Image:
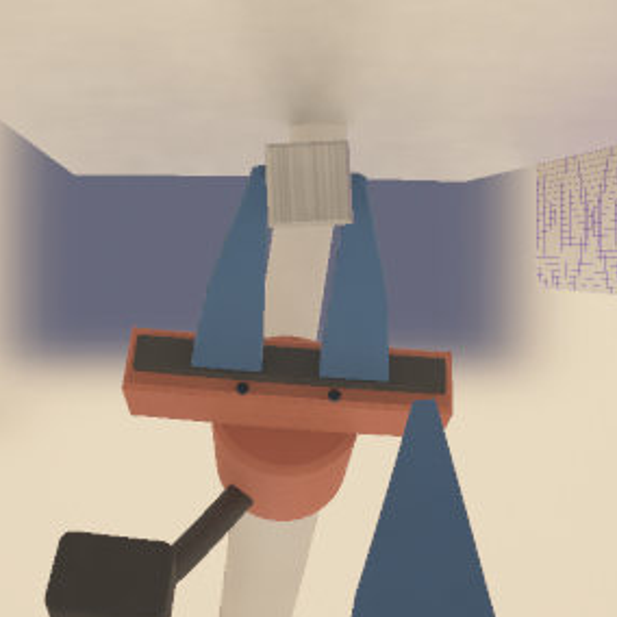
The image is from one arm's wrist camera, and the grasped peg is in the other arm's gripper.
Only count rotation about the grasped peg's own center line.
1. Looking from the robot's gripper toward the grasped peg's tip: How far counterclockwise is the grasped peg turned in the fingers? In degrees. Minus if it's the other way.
-8
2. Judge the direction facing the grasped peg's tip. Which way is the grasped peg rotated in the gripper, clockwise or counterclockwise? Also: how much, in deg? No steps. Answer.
Counterclockwise, 8 degrees
